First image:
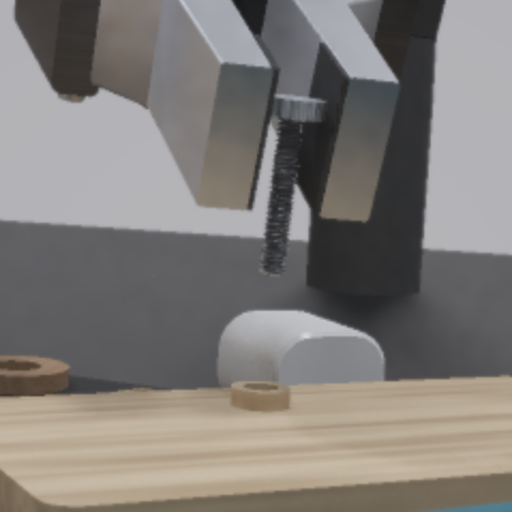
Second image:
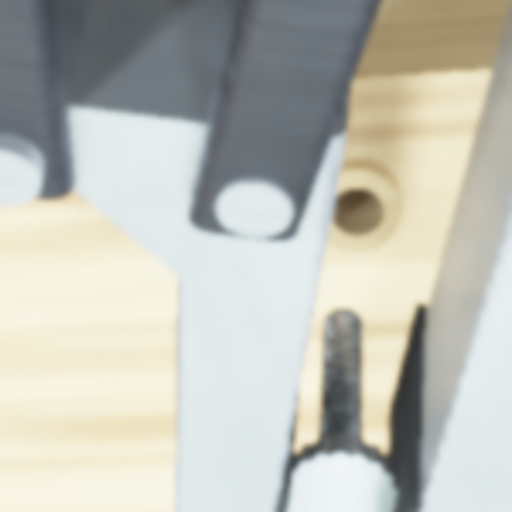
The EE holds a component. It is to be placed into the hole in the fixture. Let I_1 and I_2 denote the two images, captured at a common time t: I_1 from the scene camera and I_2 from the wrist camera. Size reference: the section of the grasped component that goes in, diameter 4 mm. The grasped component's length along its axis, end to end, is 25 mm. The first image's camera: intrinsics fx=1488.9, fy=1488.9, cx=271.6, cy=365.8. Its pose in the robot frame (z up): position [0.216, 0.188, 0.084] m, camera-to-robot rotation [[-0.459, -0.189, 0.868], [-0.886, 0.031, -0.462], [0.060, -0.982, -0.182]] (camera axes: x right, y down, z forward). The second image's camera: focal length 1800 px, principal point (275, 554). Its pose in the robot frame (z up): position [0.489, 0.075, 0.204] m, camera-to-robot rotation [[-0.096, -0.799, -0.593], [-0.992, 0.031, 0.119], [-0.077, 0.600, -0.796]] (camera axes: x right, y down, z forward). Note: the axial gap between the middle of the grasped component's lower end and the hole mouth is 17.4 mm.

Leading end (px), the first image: (271, 273)
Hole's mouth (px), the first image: (260, 386)
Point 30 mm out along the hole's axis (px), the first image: (273, 185)
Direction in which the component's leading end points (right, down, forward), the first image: [-0.13, 0.96, 0.24]
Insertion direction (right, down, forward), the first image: [-0.06, 0.98, 0.18]
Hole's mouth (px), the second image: (357, 212)
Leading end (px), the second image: (343, 323)
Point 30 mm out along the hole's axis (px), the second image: (343, 368)
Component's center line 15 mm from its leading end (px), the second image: (341, 422)
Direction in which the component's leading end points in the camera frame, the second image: [0.04, -0.67, 0.74]
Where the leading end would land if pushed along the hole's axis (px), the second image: (351, 236)
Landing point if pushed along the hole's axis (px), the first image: (264, 390)
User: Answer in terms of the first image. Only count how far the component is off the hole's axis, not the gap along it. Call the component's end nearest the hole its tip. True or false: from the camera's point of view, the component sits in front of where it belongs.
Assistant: True
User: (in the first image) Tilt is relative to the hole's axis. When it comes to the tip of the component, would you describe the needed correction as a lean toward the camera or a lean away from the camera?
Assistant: Toward
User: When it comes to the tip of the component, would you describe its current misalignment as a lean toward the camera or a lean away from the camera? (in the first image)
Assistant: Away
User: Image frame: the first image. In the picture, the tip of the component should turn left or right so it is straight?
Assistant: right
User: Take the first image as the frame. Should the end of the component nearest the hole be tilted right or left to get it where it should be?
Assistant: right
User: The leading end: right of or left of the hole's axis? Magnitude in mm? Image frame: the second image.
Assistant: 0.4 mm left
